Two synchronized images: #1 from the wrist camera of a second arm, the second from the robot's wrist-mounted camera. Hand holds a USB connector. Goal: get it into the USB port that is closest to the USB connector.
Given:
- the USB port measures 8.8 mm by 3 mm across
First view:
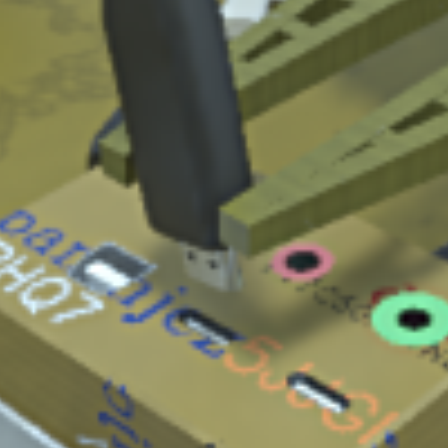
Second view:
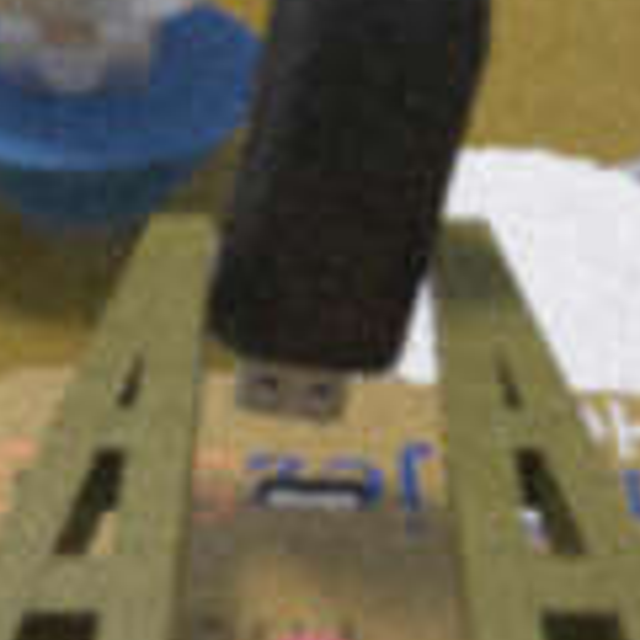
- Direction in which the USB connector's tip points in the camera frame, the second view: [-0.19, 0.88, 0.44]

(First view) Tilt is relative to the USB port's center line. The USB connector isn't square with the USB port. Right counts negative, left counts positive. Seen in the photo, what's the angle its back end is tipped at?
5°

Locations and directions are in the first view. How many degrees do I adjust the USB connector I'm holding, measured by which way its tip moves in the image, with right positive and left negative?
-5°
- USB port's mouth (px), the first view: [205, 326]
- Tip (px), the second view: [286, 409]
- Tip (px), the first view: [215, 280]
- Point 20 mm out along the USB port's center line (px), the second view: [328, 274]
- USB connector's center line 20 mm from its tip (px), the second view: [341, 181]

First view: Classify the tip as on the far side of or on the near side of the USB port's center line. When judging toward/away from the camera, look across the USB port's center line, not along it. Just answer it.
Near side
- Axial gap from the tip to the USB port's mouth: 7.9 mm
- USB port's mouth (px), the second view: [313, 491]
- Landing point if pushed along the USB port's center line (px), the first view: [220, 334]

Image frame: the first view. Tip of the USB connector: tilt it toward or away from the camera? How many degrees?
Away, 6°

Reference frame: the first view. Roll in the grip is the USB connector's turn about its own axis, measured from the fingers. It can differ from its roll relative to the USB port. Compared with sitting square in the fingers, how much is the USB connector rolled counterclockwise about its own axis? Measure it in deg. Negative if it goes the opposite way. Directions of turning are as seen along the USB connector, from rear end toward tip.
0
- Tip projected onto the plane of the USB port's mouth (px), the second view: [282, 491]
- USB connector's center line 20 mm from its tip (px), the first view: [182, 122]

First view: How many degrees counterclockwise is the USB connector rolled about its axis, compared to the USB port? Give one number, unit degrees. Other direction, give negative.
0

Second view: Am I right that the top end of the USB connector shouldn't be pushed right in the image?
Yes

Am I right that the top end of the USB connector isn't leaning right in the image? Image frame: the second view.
No
